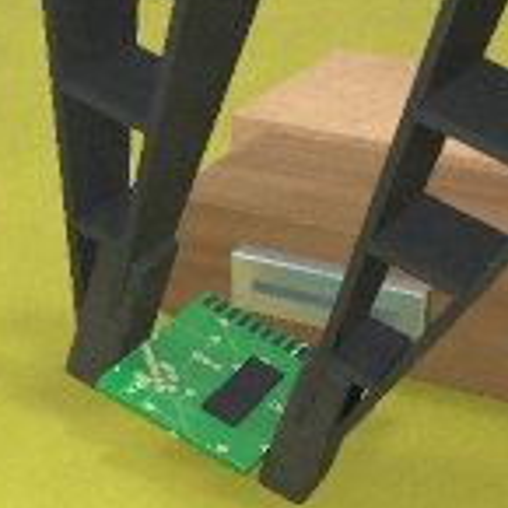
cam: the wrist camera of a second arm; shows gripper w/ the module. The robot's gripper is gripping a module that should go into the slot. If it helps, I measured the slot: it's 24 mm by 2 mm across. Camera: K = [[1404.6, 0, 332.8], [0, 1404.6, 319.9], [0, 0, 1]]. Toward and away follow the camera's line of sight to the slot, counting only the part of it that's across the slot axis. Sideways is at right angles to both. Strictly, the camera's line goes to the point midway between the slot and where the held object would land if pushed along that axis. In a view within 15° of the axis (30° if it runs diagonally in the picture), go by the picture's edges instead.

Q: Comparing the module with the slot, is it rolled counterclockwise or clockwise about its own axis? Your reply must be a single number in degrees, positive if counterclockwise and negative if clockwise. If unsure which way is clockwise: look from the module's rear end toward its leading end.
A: -17

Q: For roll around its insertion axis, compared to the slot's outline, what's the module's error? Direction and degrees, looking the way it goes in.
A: Clockwise 17°

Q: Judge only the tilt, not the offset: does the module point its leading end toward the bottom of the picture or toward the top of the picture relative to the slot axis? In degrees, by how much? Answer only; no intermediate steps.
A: 0°

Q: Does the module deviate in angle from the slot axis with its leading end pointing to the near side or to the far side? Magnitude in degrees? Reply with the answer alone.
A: Near side, 1°

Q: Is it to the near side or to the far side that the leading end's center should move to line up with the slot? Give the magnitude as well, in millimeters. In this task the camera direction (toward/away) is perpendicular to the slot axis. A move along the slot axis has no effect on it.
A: Near side, 5 mm

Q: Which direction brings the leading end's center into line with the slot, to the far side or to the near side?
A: Near side

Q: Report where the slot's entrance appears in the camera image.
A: [324, 302]

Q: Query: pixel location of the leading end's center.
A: [273, 331]

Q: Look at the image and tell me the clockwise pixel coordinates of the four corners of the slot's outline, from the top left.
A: [252, 279], [398, 313], [397, 325], [252, 291]

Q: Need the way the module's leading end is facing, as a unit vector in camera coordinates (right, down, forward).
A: [0.41, -0.41, 0.82]

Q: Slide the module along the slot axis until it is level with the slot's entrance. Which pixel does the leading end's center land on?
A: [293, 312]

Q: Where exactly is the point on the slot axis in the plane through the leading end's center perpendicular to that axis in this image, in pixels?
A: [304, 321]

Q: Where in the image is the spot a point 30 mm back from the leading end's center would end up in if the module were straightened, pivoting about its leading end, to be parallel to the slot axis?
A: [174, 425]
